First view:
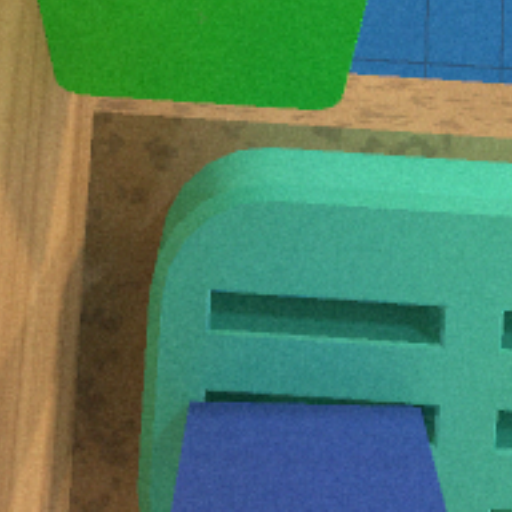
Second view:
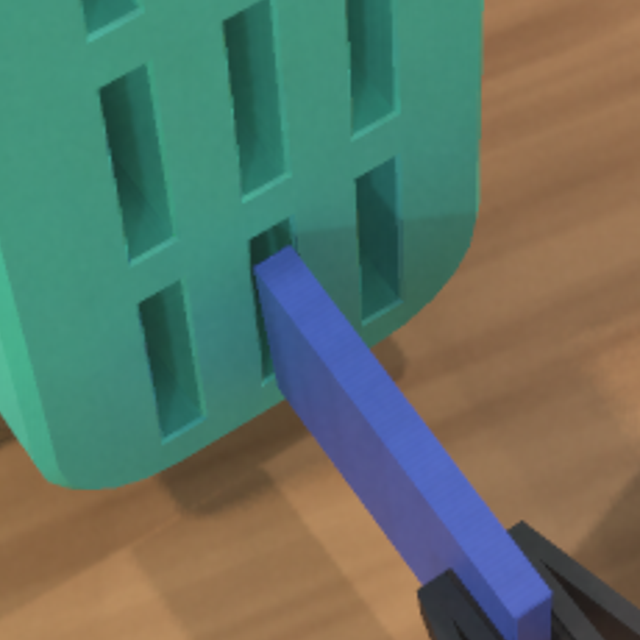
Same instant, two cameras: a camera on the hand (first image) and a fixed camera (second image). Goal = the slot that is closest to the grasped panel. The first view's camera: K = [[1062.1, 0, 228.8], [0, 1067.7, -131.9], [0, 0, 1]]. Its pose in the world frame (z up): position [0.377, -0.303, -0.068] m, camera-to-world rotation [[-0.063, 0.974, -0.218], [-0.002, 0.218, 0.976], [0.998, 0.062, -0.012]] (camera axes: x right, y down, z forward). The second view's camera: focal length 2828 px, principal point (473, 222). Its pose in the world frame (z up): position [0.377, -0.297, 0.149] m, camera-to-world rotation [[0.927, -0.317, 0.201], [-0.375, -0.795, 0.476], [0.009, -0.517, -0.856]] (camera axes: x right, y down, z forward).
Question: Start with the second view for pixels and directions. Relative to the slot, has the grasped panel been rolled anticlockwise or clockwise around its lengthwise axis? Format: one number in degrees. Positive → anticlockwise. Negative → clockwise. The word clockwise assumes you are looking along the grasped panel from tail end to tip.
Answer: 4
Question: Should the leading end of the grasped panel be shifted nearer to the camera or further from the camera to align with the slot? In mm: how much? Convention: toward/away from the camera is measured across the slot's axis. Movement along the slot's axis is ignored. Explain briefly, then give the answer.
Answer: The second view: tip at (282, 317), slot at (278, 303)
The first view: tip at (304, 420), slot at (319, 418)
Let g be the gap along the axis, d the offset away from the second view's camera, and s the offset to the right in the second view
s ≈ -0.5 mm
In the second view it looks 1.2 mm out along the axis: 0.9 g + 0.44 d = 1.2
In the first view it looks -1.6 mm across the axis (right is positive): -1.0 d + 0.06 s = -1.6
Solving: g = 0.6 mm, d = 1.6 mm
Answer: 1.6 mm nearer
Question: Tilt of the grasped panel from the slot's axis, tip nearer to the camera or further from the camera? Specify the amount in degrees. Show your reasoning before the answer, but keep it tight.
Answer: Tip at (282, 317)
30 mm back along its center line: (487, 594)
If it were straight, that would be at (486, 589)
The difference has a component of 4.5 px further from the camera
At about 4.07 px/mm, that's 4.5 / 4.07 = 1.1 mm
Its tail end leans asin(1.1 / 30) = 2° that way, so its tip points nearer to the camera
Answer: 2° nearer
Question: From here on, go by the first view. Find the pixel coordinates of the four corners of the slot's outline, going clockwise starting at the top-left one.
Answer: (204, 392), (436, 407), (434, 445), (202, 430)
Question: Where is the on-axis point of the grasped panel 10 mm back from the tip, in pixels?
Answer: (306, 476)
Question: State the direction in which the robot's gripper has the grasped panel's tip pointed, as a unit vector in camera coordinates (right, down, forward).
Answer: [0.05, 0.00, 1.00]
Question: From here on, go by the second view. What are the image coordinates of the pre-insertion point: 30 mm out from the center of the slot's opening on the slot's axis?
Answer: (483, 575)
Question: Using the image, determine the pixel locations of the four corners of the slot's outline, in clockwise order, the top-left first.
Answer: (250, 241), (291, 217), (304, 359), (266, 381)
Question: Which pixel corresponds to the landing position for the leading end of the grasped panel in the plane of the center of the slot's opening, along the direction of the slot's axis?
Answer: (278, 312)
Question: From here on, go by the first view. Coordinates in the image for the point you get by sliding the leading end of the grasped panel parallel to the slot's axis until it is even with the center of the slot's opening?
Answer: (303, 417)
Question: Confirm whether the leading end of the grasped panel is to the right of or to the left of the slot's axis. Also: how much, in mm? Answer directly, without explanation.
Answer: 1.6 mm left
